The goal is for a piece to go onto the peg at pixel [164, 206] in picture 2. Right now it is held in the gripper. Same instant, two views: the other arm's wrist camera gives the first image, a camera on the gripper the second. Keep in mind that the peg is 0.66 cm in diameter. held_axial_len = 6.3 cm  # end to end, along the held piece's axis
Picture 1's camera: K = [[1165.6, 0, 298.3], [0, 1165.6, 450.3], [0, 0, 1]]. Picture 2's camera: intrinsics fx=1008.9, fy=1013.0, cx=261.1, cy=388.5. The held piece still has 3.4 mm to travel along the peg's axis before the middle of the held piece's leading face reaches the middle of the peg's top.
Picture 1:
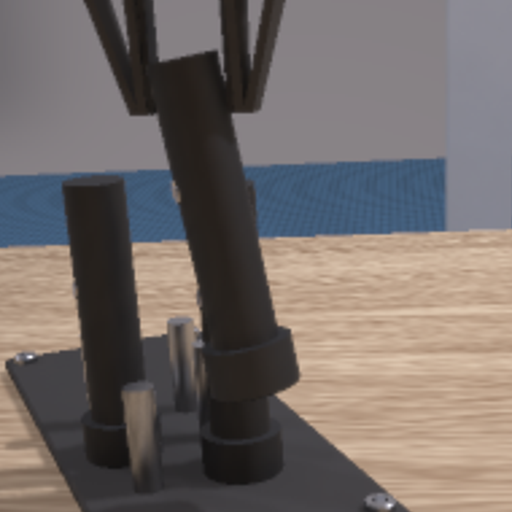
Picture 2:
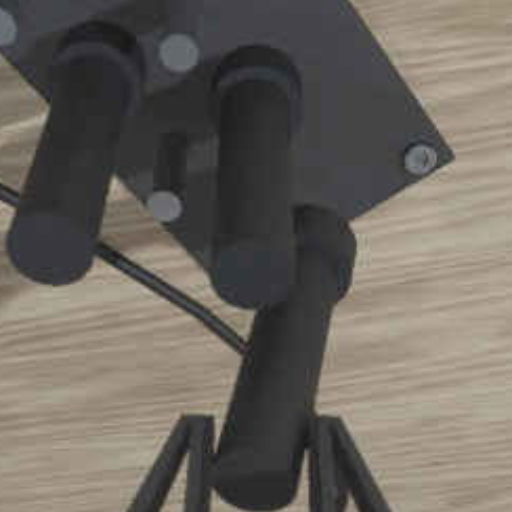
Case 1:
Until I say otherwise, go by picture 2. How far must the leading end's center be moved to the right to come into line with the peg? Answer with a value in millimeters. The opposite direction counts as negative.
-28.2
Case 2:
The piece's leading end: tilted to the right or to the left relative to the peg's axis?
right
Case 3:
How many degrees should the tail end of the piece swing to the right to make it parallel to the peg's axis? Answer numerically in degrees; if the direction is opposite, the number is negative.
9
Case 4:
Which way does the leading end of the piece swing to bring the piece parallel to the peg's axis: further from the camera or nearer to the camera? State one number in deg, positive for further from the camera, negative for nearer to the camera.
0
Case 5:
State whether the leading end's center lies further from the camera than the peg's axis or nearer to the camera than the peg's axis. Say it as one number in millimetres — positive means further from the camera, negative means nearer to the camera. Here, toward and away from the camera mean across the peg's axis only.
4.5
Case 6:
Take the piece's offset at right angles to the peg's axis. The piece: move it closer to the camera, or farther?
Closer
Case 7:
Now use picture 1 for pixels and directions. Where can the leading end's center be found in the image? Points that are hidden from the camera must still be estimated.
(256, 386)
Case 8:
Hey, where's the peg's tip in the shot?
(137, 387)
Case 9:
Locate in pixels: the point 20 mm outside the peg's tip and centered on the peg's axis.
(127, 293)
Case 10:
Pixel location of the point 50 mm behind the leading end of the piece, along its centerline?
(197, 128)
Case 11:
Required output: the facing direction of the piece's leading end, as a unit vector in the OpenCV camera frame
[0.20, 0.92, 0.33]
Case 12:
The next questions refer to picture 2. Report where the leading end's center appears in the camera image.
(310, 244)
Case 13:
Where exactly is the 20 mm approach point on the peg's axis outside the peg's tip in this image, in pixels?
(155, 269)
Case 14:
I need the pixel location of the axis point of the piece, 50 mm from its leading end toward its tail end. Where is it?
(267, 423)
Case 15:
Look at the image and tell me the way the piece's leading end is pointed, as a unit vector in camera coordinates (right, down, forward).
[0.17, -0.66, 0.73]
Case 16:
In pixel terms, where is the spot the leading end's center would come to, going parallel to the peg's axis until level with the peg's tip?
(310, 234)
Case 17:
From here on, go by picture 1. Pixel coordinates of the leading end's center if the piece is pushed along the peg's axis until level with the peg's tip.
(257, 403)
